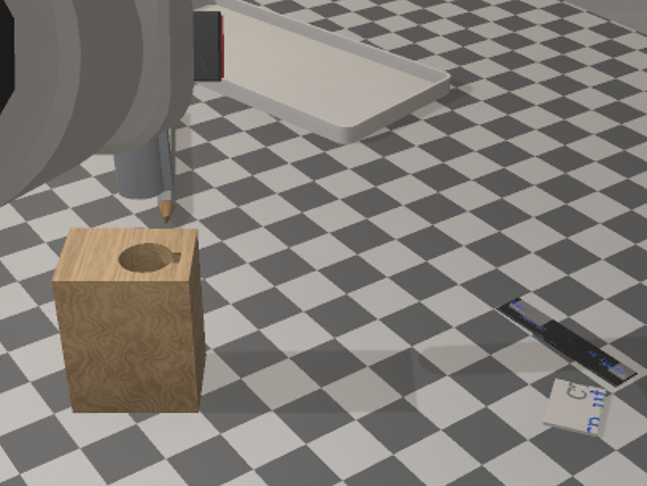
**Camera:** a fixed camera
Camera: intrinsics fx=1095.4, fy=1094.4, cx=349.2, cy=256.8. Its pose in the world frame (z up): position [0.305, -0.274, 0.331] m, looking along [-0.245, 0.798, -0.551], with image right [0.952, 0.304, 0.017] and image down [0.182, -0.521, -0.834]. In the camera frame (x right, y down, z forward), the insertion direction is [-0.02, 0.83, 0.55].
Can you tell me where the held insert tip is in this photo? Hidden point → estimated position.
(142, 188)
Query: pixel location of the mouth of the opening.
(145, 257)
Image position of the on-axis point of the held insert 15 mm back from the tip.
(138, 156)
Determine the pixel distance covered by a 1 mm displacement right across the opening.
2.4
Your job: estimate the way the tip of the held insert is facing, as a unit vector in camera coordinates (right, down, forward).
[0.01, 0.86, 0.51]
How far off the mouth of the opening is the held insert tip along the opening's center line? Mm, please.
25.0 mm
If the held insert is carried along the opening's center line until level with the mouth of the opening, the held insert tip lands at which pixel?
(147, 238)
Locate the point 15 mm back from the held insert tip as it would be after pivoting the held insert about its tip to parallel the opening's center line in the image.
(139, 157)
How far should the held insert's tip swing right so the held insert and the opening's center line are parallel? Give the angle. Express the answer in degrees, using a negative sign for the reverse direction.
-1
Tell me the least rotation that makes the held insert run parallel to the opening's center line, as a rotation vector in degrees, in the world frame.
[2, 2, 0]
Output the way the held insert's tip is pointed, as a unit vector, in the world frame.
[0.04, -0.04, -1.00]
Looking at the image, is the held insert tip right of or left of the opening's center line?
Right
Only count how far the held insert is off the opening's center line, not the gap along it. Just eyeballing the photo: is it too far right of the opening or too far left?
It's too far right.
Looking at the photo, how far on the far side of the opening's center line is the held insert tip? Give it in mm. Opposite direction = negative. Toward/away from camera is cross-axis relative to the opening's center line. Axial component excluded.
15.4
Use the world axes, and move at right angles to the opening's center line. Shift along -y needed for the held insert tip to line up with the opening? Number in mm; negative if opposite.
14.1
